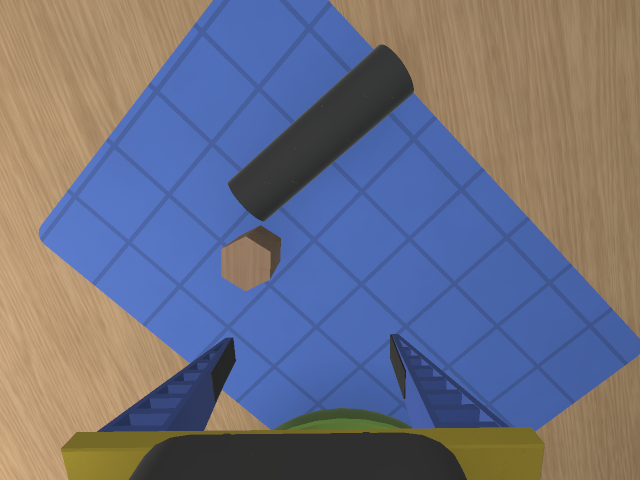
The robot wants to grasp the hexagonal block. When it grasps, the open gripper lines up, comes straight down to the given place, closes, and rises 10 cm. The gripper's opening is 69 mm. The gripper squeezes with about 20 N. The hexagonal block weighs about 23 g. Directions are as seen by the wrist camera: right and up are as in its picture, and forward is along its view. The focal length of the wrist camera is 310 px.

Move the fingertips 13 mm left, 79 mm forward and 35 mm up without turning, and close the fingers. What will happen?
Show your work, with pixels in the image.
Open fingertips: [247, 260] and [345, 257]
Their height above the table: 24 mm
Way in: a finger hits the hexagonal block at [237, 260].
Answer: A finger hits the hexagonal block on the way in.
